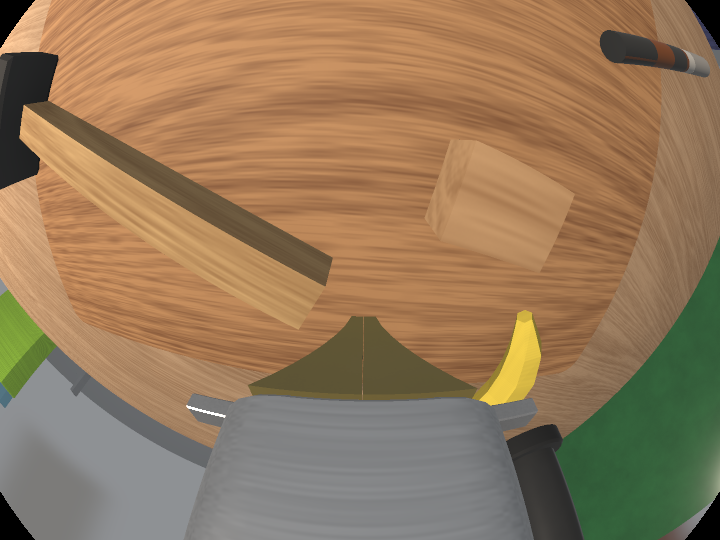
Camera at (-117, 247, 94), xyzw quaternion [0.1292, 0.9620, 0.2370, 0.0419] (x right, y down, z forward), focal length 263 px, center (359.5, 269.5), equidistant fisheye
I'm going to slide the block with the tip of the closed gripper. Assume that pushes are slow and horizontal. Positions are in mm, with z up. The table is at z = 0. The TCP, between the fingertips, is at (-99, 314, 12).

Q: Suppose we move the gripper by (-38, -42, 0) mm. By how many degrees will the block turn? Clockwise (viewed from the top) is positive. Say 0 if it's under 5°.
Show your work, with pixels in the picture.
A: The push goes from (363, 326) to (442, 202).
In the picture, it goes mostly up.
The center of mass is at (499, 204).
The push's line passes left of the center of mass.
Pushing up, left of the center of mass, turns it clockwise.
Answer: 32
